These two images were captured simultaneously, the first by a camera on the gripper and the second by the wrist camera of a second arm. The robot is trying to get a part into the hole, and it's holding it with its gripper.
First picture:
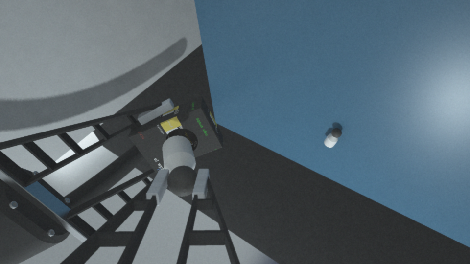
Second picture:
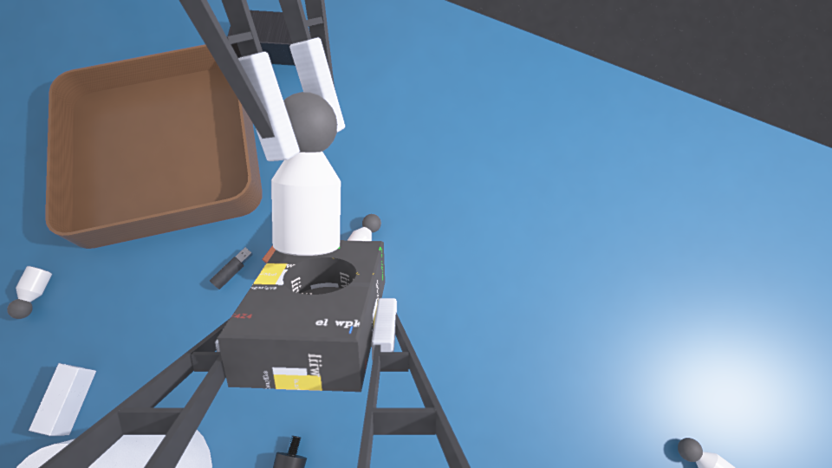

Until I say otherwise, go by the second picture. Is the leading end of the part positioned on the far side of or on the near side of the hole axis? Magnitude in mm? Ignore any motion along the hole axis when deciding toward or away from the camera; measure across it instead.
0 mm

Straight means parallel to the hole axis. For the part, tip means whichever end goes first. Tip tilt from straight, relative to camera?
10° toward the camera.

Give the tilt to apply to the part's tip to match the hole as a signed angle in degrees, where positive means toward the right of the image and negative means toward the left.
+6°

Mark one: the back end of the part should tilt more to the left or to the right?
left
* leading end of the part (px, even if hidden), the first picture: [177, 147]
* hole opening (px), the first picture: [181, 141]
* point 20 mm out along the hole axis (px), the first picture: [179, 159]
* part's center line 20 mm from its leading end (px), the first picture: [180, 165]
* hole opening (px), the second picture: [320, 274]
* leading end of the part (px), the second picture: [306, 246]
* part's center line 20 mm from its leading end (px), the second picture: [306, 178]
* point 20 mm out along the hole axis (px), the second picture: [313, 214]
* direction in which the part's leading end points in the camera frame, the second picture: [-0.05, 0.97, 0.25]
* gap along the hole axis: 10 mm
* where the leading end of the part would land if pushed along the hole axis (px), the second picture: [310, 276]
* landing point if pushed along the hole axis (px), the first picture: [178, 139]

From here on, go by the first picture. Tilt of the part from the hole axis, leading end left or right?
left

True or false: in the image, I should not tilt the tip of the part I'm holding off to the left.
True
